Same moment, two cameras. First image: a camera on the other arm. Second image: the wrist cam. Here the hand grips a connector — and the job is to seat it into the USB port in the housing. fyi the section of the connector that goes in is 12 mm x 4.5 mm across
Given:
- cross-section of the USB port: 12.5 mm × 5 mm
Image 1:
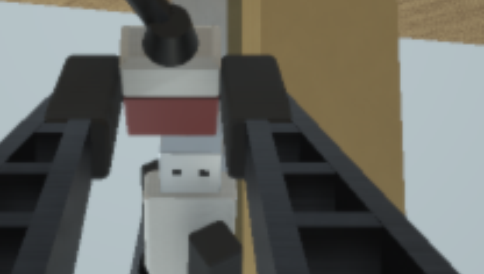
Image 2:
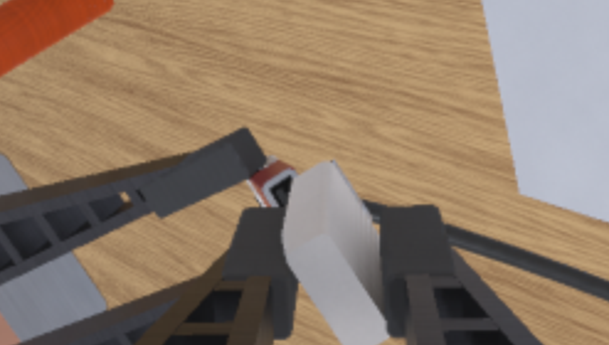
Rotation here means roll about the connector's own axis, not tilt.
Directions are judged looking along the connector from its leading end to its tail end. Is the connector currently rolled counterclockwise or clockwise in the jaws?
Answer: Clockwise

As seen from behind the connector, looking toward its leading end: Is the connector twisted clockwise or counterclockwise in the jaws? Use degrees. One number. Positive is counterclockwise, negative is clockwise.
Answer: 31
